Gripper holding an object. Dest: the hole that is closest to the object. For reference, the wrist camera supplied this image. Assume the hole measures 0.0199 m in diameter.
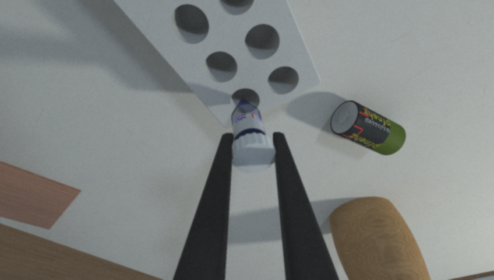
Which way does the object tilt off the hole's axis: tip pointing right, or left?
Left

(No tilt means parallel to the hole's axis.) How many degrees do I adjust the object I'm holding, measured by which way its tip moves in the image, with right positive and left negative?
5°

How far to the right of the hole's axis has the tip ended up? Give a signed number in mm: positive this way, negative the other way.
-1

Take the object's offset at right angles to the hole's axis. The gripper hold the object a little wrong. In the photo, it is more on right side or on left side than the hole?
Left side

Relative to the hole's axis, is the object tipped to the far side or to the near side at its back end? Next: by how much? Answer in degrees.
0°
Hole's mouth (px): (245, 101)
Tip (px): (242, 102)
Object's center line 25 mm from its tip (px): (247, 125)
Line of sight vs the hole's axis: 34°
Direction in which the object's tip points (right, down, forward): [-0.12, -0.67, 0.73]
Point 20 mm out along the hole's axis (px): (246, 119)
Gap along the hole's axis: 2 mm
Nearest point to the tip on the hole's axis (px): (245, 102)
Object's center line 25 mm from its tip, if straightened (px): (244, 126)
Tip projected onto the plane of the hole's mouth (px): (242, 100)
